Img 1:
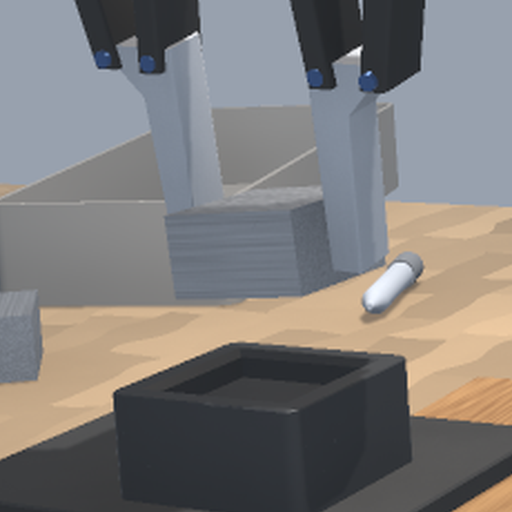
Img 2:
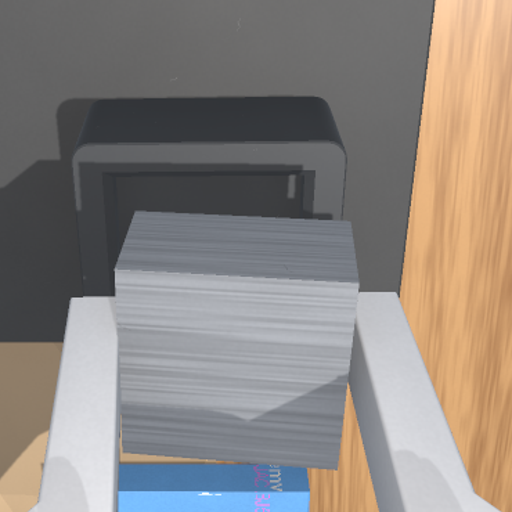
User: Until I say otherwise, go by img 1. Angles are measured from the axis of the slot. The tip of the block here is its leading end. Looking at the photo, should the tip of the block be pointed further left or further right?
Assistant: It should be pointed further left.
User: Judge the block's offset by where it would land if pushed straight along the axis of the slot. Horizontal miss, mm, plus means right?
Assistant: 7 mm
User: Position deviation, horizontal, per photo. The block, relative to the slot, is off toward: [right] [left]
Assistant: Right
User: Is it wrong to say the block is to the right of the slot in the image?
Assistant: No
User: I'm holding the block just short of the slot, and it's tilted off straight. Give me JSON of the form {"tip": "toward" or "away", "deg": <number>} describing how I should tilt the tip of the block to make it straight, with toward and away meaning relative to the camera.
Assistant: {"tip": "away", "deg": 3}
